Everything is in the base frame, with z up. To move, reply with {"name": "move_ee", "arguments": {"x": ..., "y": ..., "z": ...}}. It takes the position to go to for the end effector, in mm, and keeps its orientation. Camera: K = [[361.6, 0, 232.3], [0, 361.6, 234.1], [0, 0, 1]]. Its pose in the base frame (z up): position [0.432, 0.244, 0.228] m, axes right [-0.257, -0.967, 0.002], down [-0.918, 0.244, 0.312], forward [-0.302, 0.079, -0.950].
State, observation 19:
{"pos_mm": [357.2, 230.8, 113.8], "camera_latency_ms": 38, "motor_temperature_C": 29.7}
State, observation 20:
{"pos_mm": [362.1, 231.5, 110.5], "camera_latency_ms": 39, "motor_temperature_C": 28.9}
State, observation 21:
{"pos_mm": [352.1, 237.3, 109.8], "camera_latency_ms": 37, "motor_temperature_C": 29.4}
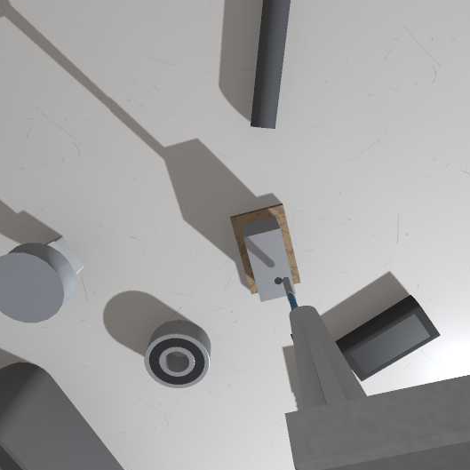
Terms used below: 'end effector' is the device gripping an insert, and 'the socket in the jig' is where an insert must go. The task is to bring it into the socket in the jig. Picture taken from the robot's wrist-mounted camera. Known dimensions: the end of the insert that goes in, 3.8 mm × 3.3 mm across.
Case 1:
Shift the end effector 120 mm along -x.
{"name": "move_ee", "arguments": {"x": 232.1, "y": 237.3, "z": 109.8}}

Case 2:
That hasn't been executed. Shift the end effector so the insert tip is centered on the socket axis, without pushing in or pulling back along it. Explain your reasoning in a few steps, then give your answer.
Now at [352.1, 237.3, 109.8]
Move by [-1.5, 3.5, 0.0]
x: 352.1 - 1.5 = 350.6
y: 237.3 + 3.5 = 240.8
z: 109.8 + 0.0 = 109.8
So: {"name": "move_ee", "arguments": {"x": 350.6, "y": 240.8, "z": 109.8}}
